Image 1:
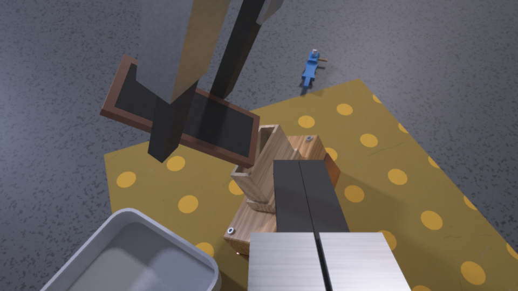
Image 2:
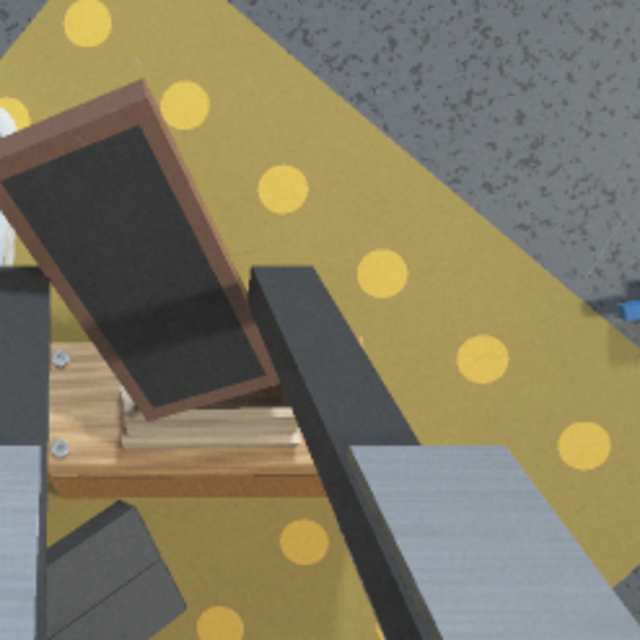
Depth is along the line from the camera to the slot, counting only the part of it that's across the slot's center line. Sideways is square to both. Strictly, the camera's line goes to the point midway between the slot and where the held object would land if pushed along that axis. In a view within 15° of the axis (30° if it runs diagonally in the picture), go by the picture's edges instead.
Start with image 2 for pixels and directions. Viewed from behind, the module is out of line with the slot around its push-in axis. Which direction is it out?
Counterclockwise
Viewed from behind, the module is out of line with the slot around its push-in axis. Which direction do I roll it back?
Clockwise
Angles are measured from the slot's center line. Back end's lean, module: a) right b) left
b
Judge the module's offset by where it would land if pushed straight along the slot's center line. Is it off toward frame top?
No
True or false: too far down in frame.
True
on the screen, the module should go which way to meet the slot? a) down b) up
b
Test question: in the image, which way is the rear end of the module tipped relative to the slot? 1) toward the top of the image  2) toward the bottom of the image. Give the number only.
1
